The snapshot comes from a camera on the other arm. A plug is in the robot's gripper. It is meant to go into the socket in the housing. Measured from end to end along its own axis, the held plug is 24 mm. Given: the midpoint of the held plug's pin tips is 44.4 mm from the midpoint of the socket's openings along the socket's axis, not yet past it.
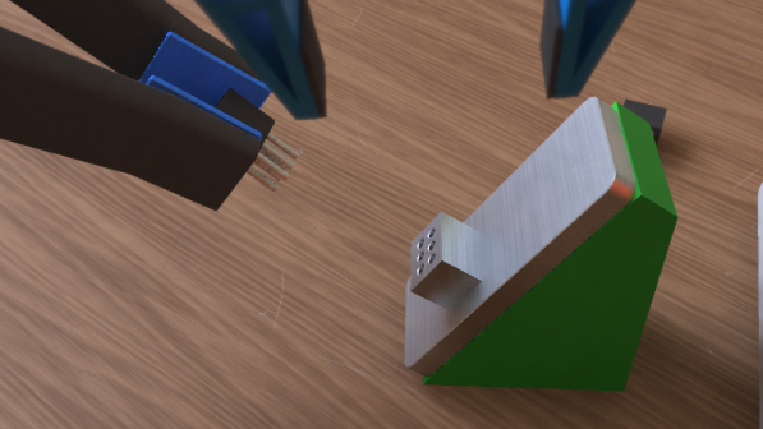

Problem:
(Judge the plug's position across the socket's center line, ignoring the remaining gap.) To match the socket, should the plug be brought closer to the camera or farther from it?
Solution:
Closer
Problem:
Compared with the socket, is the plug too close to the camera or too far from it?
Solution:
Too far
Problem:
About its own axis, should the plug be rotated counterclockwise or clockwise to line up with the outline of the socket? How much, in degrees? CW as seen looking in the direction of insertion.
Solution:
0 deg
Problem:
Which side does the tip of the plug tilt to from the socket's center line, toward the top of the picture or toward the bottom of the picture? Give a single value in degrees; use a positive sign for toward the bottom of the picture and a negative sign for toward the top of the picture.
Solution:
+9
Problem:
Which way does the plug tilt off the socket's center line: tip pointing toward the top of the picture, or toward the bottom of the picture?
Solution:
down
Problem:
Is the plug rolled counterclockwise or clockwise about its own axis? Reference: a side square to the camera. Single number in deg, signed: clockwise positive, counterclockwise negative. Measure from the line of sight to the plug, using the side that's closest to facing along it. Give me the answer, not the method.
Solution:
+35
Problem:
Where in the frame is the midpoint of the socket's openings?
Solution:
(426, 250)
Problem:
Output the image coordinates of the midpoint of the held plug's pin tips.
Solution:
(286, 172)
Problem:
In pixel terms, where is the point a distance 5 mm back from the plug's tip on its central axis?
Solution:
(271, 161)
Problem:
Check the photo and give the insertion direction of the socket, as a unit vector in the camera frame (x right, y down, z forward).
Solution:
[0.81, 0.44, 0.38]
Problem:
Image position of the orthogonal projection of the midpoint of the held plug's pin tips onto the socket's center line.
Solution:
(286, 178)
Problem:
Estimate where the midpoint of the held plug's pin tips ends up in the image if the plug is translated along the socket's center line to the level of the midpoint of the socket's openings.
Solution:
(424, 244)
